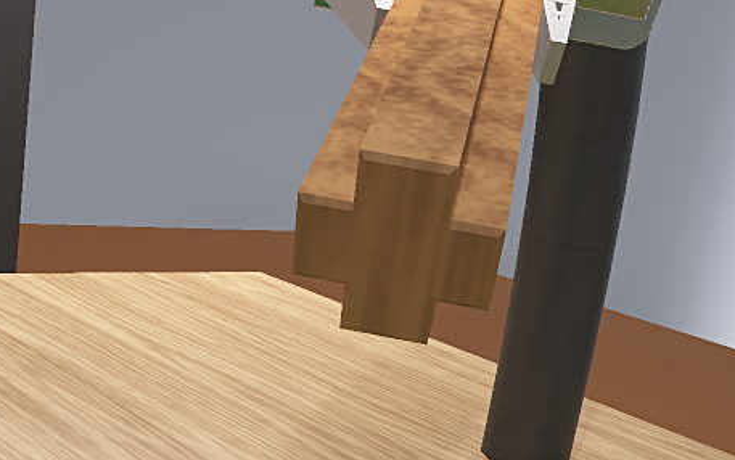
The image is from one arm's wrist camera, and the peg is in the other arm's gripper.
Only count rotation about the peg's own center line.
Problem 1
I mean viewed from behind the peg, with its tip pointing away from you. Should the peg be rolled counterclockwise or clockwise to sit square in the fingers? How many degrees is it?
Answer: 5.2 degrees counterclockwise

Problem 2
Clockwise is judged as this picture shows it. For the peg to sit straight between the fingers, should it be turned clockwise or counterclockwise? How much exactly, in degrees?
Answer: 5.2 degrees clockwise

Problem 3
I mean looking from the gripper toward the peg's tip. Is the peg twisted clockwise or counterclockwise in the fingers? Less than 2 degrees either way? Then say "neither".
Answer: Clockwise

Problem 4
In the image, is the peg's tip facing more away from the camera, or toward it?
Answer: Toward

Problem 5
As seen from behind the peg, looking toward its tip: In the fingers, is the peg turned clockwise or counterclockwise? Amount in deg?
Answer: 5.2 degrees clockwise
